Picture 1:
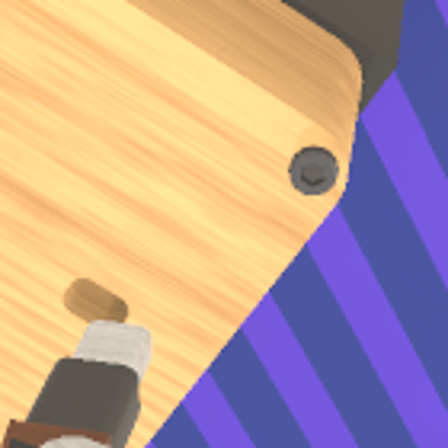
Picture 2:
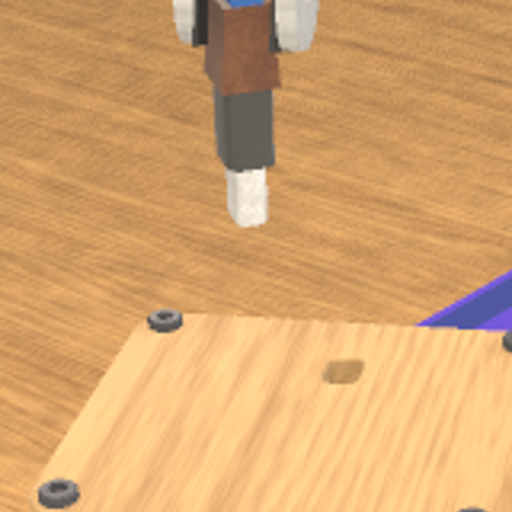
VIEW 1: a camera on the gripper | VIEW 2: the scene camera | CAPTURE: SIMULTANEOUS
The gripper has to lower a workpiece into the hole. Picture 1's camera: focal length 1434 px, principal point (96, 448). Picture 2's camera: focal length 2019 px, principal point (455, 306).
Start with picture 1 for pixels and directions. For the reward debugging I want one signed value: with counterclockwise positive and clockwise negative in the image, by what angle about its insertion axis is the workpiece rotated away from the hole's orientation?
31°

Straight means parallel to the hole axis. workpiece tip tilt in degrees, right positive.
3

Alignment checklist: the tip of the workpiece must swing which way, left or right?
left

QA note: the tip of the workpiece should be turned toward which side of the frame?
Left

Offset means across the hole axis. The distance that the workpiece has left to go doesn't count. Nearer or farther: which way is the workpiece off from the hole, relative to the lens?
Nearer

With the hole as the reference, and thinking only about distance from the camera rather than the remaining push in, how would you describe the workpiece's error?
Closer to the camera than the target

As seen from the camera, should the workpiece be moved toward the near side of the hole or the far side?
far

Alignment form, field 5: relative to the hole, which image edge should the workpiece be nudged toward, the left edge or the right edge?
Left edge

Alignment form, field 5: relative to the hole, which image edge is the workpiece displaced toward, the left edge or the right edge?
Right edge
